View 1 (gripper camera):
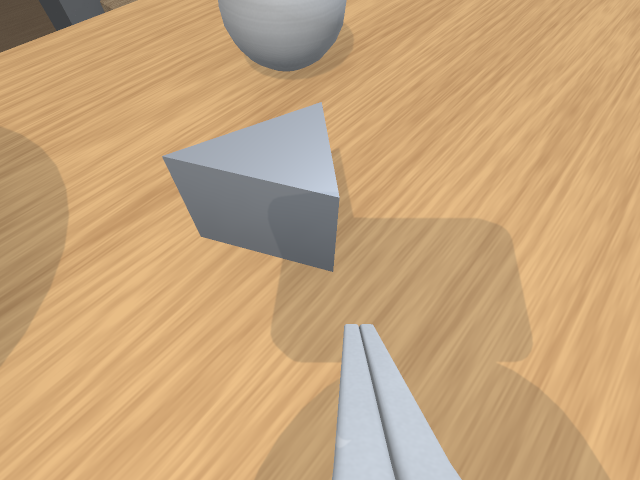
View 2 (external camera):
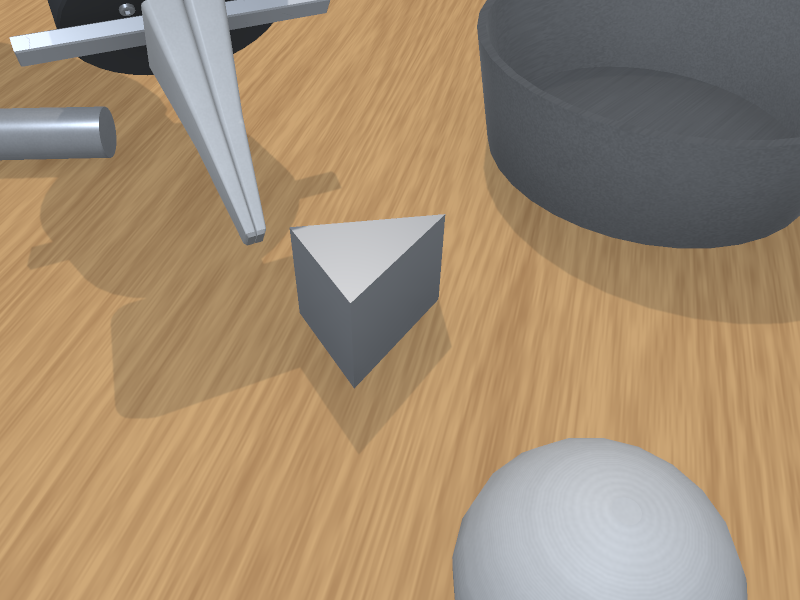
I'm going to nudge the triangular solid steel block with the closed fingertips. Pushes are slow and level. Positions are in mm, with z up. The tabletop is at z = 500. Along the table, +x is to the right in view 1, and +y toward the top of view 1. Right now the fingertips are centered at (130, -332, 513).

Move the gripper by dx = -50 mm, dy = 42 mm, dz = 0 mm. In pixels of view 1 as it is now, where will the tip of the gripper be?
(189, 208)

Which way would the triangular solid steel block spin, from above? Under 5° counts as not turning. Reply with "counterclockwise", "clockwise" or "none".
clockwise
